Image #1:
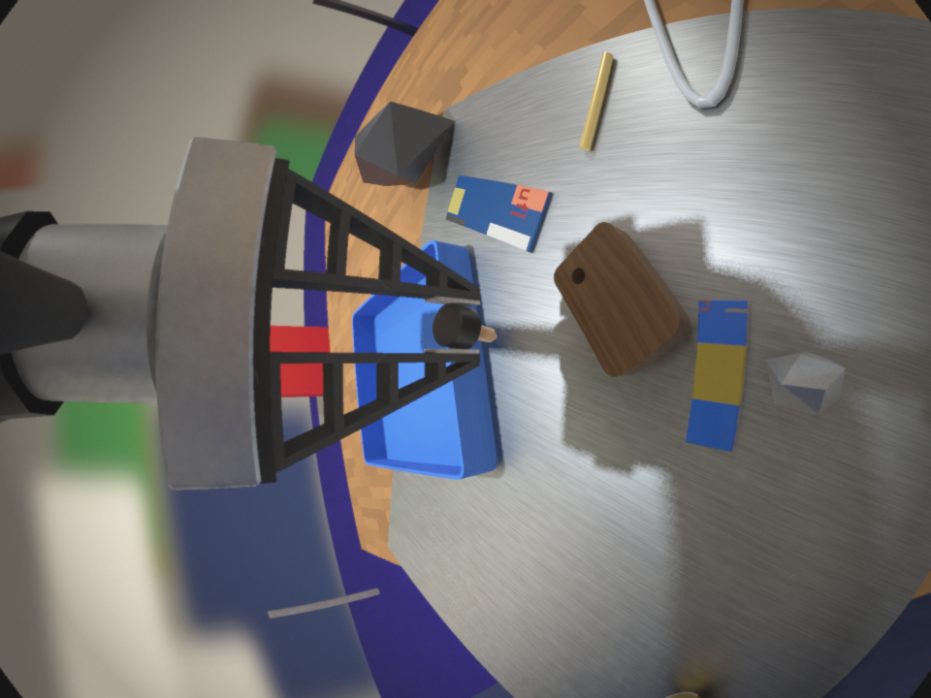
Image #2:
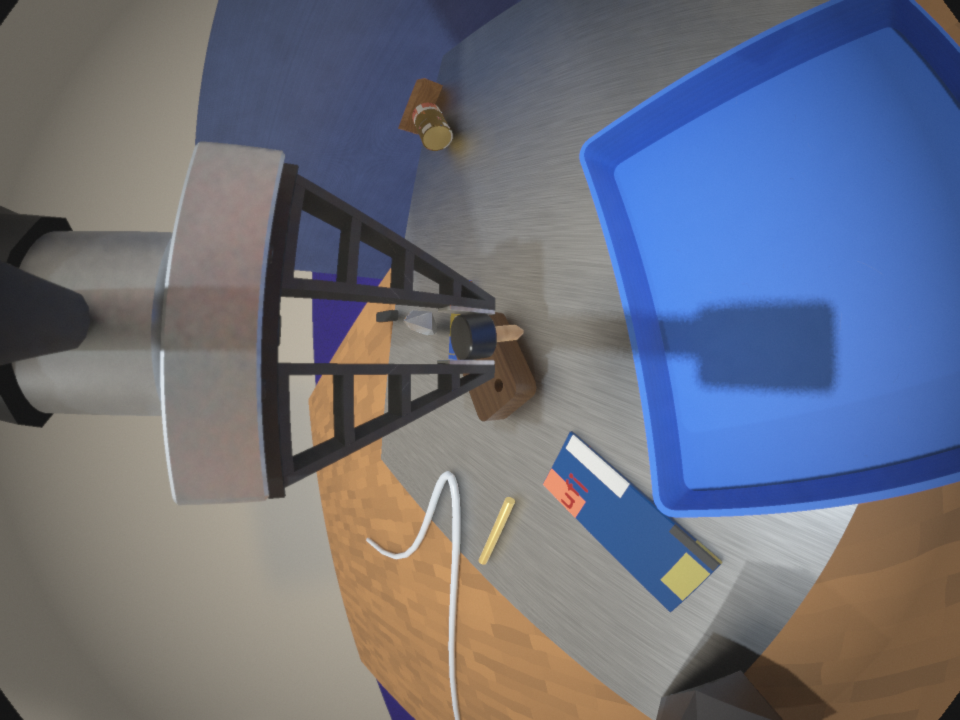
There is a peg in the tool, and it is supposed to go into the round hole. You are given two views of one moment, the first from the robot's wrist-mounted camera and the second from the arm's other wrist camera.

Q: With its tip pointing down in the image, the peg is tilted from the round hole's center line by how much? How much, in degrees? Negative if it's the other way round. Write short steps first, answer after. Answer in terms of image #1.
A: Tip at (495, 336)
30 mm back along its center line: (446, 324)
If it were straight, that would be at (439, 334)
The difference has a component of 11.5 px up in the image
At about 2.48 px/mm, that's 11.5 / 2.48 = 4.6 mm
Its back end leans asin(4.6 / 30) = 9° that way, so its tip points down in the image
Answer: 9

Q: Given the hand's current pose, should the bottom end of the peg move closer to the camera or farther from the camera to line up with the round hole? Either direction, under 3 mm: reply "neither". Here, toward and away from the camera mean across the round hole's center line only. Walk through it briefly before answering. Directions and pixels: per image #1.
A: Image #1: tip at (495, 336), round hole at (578, 276)
Image #2: tip at (522, 331), round hole at (498, 385)
Let g be the gap along the axis, d the offset away from image #1's camera, and s the offset downward in image #1
s ≈ 31.5 mm
In image #1 it looks 28.6 mm out along the axis: 0.6 g + 0.79 d - 0.14 s = 28.6
In image #2 it looks -11.3 mm out along the axis: 0.77 g - 0.61 d - 0.17 s = -11.3
Solving: g = 15.8 mm, d = 29.7 mm
Answer: closer

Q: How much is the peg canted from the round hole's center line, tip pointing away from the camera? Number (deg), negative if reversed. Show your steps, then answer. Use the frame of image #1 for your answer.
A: Tip at (495, 336)
30 mm back along its center line: (446, 324)
If it were straight, that would be at (439, 334)
The difference has a component of 3.9 px closer to the camera
At about 1.38 px/mm, that's 3.9 / 1.38 = 2.8 mm
Its back end leans asin(2.8 / 30) = 5° that way, so its tip points farther from the camera
Answer: 5

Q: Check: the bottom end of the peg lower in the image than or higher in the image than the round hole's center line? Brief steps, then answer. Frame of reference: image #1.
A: Tip at (495, 336), round hole at (578, 276)
Gap along the axis ≈ 16.0 mm
Pushed straight in, it lands at (520, 337)
Its miss has a component of 69.4 px down in the image
Scale that way ≈ 2.2 px/mm
Offset = 69.4 / 2.2 = 31.5 mm
Answer: lower
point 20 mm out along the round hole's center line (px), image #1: (548, 267)
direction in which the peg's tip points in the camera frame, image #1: [0.71, 0.15, 0.69]
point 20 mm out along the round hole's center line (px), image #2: (467, 386)
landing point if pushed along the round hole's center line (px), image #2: (547, 333)
